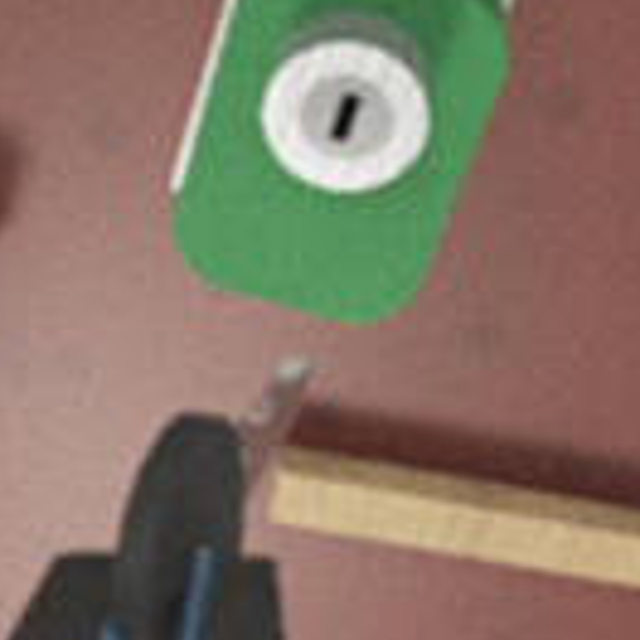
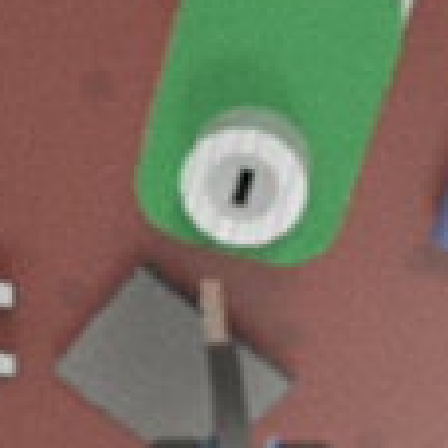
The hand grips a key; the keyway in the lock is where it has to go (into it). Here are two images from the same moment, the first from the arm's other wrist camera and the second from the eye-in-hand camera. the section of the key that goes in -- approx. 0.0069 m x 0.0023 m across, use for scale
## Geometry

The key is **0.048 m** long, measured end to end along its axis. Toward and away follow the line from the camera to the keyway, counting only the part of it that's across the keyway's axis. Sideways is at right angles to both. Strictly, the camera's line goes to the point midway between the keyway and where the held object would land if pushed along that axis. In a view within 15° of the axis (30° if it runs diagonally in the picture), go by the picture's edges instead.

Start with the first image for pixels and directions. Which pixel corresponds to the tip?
(297, 368)

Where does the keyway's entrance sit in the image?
(345, 117)

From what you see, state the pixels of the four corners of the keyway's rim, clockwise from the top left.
(343, 90), (363, 97), (346, 144), (327, 138)

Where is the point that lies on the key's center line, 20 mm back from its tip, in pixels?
(238, 467)

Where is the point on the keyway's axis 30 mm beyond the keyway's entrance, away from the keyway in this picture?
(328, 229)

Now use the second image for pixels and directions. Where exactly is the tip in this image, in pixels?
(210, 290)

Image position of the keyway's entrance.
(242, 187)

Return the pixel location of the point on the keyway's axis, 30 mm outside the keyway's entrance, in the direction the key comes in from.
(218, 264)

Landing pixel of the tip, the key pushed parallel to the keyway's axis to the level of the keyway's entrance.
(252, 156)

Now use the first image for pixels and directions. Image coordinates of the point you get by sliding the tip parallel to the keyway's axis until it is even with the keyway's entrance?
(330, 155)

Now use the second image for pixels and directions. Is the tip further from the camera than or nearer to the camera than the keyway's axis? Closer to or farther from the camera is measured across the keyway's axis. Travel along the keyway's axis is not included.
nearer

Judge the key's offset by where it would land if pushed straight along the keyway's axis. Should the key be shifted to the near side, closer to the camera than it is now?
No

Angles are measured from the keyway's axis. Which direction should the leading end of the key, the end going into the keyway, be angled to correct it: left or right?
right

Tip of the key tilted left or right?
Left

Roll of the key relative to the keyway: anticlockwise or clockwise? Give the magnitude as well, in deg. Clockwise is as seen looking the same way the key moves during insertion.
17.3° anticlockwise

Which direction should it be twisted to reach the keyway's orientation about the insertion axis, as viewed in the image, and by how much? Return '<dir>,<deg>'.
clockwise,17.3

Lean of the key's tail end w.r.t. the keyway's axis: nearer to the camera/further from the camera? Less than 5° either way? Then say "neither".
neither

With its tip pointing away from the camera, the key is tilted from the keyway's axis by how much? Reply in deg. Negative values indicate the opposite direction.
-1.3
